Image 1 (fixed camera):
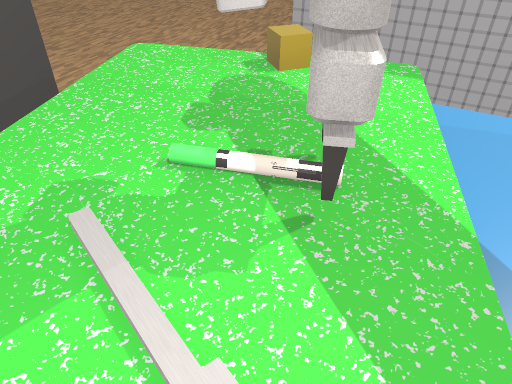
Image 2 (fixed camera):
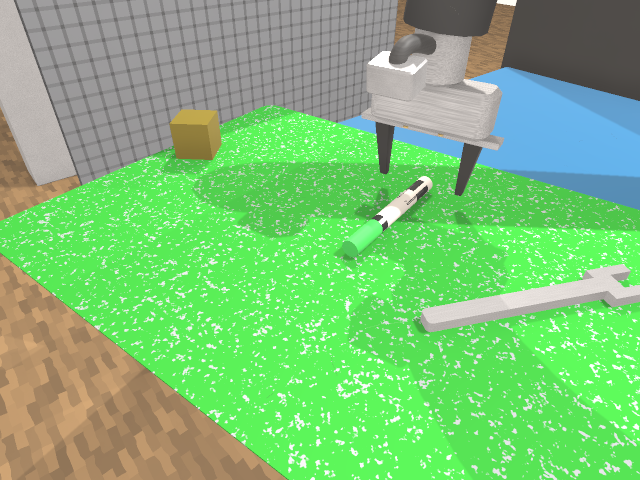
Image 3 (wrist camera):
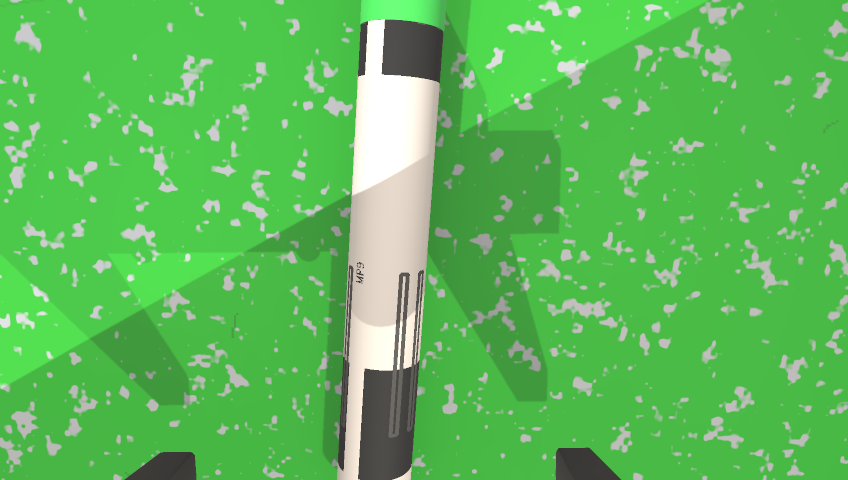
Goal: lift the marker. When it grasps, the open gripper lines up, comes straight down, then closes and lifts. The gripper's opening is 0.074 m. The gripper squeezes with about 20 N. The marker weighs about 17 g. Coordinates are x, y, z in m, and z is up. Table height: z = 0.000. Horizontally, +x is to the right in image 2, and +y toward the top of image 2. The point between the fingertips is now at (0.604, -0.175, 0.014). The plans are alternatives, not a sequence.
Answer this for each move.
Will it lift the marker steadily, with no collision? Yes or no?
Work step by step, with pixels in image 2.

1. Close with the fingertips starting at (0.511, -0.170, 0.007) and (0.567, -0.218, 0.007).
Open fingertips: (329, 185) and (388, 211)
Their height above the table: 0.007 m
Way in: a finger hits the marker at (394, 204).
Answer: No

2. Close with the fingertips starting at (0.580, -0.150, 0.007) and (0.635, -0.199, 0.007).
Open fingertips: (392, 177) and (455, 201)
Their height above the table: 0.007 m
Way in: clear.
The fingers overlap it by 0.009 m from their tips.
Width at the pads: 0.015 m
Once gripped, the pads press on it head-on.
Weight: about 17 g
Center of mass: (391, 212), 0.060 m horizontally from the middle of where it's gripped
The pads can hold that.
Answer: Yes

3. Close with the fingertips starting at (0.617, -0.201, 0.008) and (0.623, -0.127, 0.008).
Open fingertips: (437, 201) and (429, 166)
Their height above the table: 0.008 m
Way in: clear.
The fingers overlap it by 0.005 m from their tips.
They only catch its edge, so the first finger pushes it aside.
Answer: No

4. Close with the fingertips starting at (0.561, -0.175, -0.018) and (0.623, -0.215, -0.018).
Open fingertips: (375, 209) and (442, 231)
Their height above the table: -0.018 m
Way in: a finger hits the table at (375, 196).
Answer: No

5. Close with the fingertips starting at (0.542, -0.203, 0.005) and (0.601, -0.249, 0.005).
Open fingertips: (361, 205) and (429, 232)
Their height above the table: 0.005 m
Way in: clear.
The fingers overlap it by 0.011 m from their tips.
Width at the pads: 0.015 m
Once gripped, the pads press on it head-on.
Weight: about 17 g
Center of mass: (391, 212), 0.002 m horizontally from the middle of where it's gripped
The pads can hold that.
Answer: Yes
